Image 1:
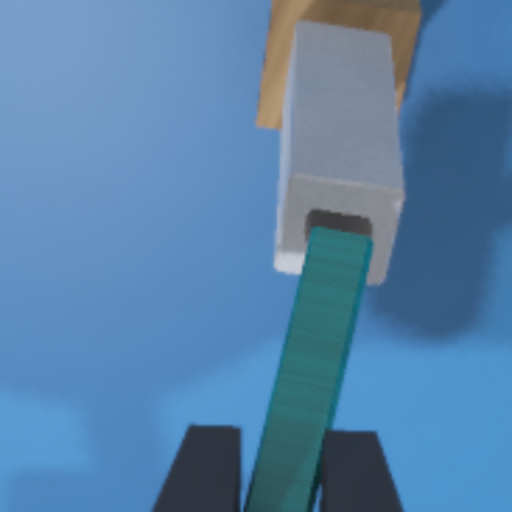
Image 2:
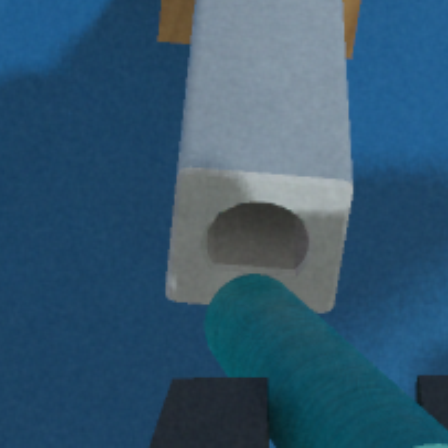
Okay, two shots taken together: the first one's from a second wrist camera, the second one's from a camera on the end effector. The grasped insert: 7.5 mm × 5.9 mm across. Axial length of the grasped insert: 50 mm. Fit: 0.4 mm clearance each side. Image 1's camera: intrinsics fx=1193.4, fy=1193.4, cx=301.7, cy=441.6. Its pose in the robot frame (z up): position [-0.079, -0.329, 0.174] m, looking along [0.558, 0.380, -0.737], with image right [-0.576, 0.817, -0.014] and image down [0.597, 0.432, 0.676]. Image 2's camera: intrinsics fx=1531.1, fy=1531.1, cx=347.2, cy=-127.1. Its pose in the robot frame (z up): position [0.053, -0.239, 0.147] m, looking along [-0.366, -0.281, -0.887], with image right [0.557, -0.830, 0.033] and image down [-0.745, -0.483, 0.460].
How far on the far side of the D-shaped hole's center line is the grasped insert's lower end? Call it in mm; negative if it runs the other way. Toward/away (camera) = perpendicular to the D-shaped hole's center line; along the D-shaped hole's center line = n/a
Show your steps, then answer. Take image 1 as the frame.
Image 1: leading end at (342, 239), D-shaped hole at (338, 232)
Image 2: leading end at (252, 323), D-shaped hole at (257, 245)
Let g be the gap along the axis, d the offset away from image 1's camera, and s the offset to the right in image 1
s ≈ 0.5 mm
In image 1 it looks 0.8 mm out along the axis: 0.54 g + 0.84 d = 0.8
In image 2 it looks 5.8 mm out along the axis: 0.66 g - 0.75 d + 0.08 s = 5.8
Solving: g = 5.7 mm, d = -2.7 mm
Answer: -2.7
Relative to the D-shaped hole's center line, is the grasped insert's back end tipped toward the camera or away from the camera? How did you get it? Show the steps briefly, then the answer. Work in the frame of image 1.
If it were straight, the grasped insert would be seen about 33° from end-on
It's seen about 66° from end-on
Its back end leans 66 - 33 = 33° away from the camera, so its leading end points toward the camera
Answer: away
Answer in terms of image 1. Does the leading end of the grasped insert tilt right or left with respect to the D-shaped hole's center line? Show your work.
Leading end at (342, 239)
30 mm back along its center line: (283, 489)
If it were straight, that would be at (345, 411)
The difference has a component of 67.0 px left
At about 9.79 px/mm, that's 67.0 / 9.79 = 6.8 mm
Its back end leans asin(6.8 / 30) = 13° that way, so its leading end points right
Answer: right
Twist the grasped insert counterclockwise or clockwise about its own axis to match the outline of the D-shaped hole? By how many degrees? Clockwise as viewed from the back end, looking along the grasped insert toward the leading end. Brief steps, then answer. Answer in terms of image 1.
Across its leading end, its midline runs from (310, 233) to (374, 245)
Matched to the D-shaped hole, that would run from (310, 231) to (373, 247)
So it's rolled about 7° counterclockwise
Answer: clockwise, 7°
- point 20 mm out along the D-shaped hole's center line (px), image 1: (339, 334)
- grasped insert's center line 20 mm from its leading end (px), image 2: (303, 382)
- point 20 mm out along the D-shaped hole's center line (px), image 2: (251, 445)
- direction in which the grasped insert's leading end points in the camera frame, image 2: [-0.22, 0.10, 0.97]
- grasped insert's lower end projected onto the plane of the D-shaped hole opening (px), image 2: (254, 272)
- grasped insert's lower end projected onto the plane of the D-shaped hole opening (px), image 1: (341, 213)
